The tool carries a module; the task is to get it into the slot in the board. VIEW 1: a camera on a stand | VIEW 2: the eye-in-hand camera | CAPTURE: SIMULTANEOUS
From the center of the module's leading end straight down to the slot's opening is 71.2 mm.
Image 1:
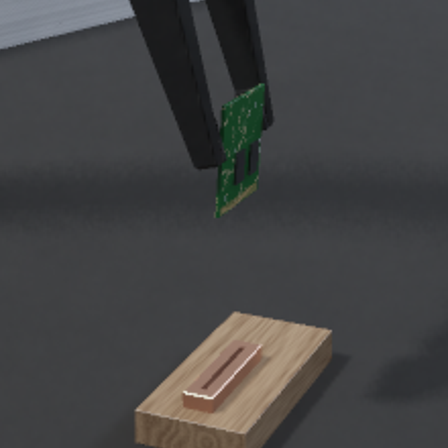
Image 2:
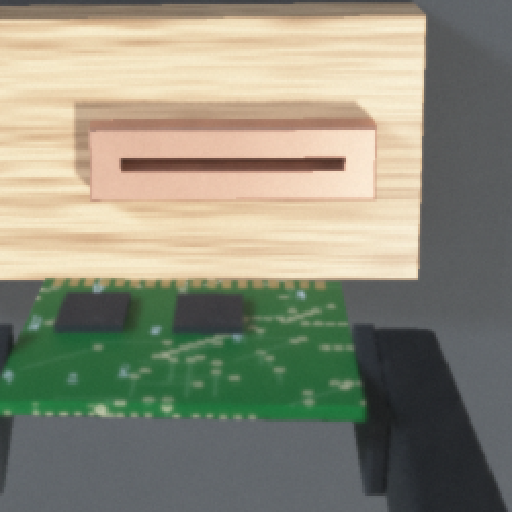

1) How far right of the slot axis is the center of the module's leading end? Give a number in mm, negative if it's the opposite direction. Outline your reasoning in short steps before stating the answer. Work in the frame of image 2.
Leading end at (192, 284), slot at (232, 164)
Gap along the axis ≈ 71.2 mm
Pushed straight in, it lands at (189, 151)
Its miss has a component of 43.8 px left
Scale that way ≈ 5.7 px/mm
Offset = 43.8 / 5.7 = 7.7 mm
=> -7.7

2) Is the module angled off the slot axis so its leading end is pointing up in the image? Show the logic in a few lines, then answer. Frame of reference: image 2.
Leading end at (192, 284)
30 mm back along its center line: (182, 359)
If it were straight, that would be at (194, 370)
The difference has a component of 10.8 px up in the image
At about 8.33 px/mm, that's 10.8 / 8.33 = 1.3 mm
Its rear end leans asin(1.3 / 30) = 2° that way, so its leading end points down in the image
=> No

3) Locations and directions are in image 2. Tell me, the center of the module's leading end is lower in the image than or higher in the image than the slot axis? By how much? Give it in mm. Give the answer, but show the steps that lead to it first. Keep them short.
Leading end at (192, 284), slot at (232, 164)
Gap along the axis ≈ 71.2 mm
Pushed straight in, it lands at (189, 151)
Its miss has a component of 12.8 px up in the image
Scale that way ≈ 5.54 px/mm
Offset = 12.8 / 5.54 = 2.3 mm
=> Higher, 2.3 mm
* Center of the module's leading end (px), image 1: (236, 203)
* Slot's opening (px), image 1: (223, 367)
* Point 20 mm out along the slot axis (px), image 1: (223, 324)
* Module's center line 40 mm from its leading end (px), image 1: (242, 109)
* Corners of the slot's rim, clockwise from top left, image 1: (240, 346), (245, 347), (206, 389), (200, 388)
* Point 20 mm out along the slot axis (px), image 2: (236, 195)
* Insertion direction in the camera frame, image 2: [0.03, -0.23, 0.97]
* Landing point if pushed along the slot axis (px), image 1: (236, 360)

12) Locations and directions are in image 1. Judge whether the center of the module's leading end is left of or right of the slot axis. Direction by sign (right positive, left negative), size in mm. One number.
5.3

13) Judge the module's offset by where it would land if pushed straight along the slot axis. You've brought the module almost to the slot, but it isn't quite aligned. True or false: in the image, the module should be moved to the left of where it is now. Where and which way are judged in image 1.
True
